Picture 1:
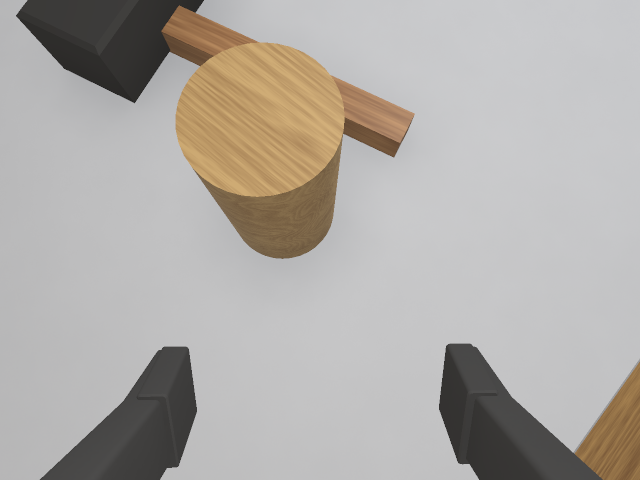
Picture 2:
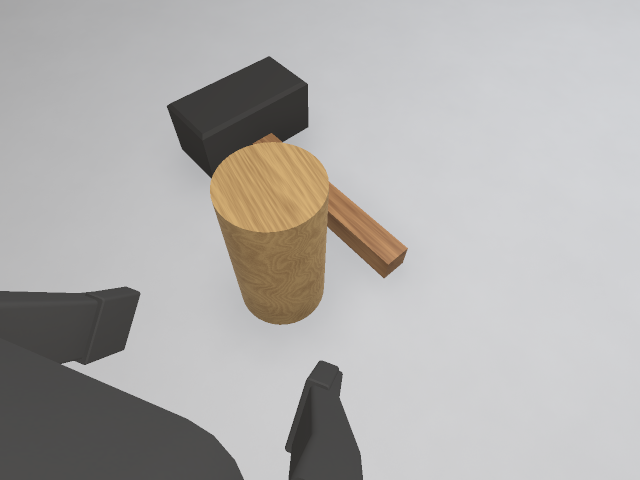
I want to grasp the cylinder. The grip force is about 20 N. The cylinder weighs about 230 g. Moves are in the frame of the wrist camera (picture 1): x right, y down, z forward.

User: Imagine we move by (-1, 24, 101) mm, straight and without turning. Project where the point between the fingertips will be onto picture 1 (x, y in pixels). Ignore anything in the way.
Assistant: (317, 365)

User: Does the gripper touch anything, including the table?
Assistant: No
